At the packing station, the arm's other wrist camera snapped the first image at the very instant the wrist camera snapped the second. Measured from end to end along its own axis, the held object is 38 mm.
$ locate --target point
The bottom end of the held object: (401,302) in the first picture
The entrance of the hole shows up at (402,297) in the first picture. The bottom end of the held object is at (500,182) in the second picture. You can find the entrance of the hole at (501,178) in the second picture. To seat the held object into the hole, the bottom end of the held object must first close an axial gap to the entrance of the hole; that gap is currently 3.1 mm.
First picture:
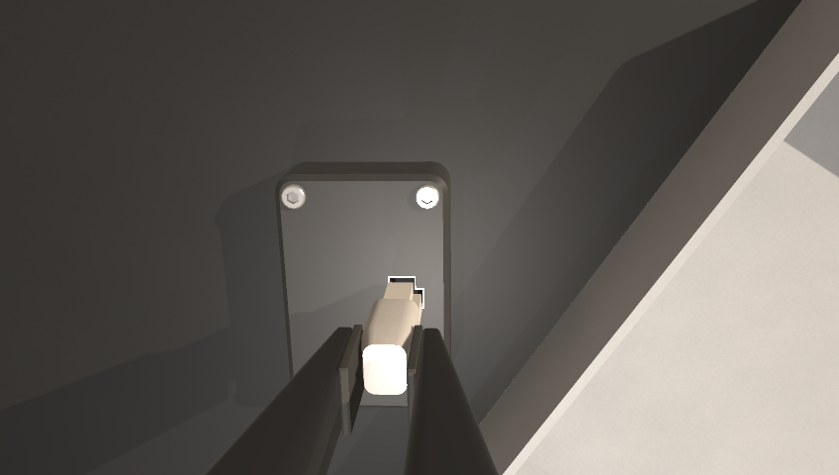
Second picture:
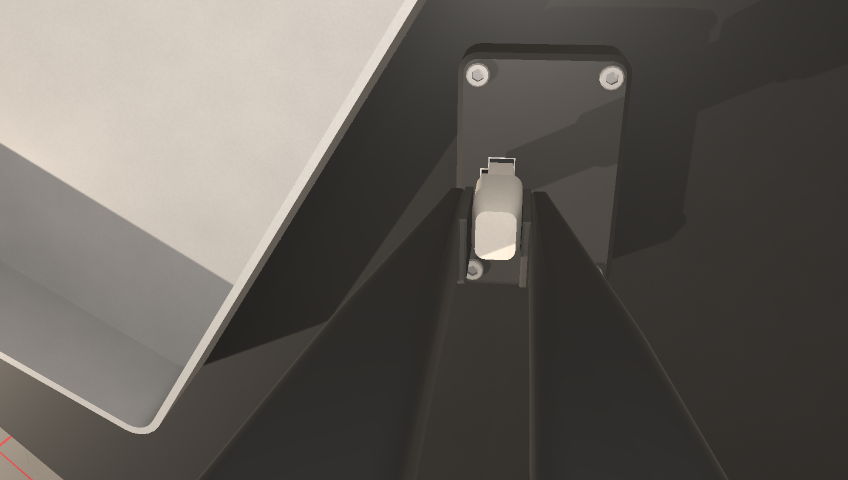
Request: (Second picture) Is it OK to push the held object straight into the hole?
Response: Yes. It's lined up and straight, so push it straight in.
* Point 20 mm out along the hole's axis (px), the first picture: (394,329)
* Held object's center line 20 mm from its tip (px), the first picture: (393,334)
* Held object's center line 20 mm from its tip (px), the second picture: (498,208)
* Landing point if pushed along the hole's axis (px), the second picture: (500,178)
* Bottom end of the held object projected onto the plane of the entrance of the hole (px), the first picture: (402,297)
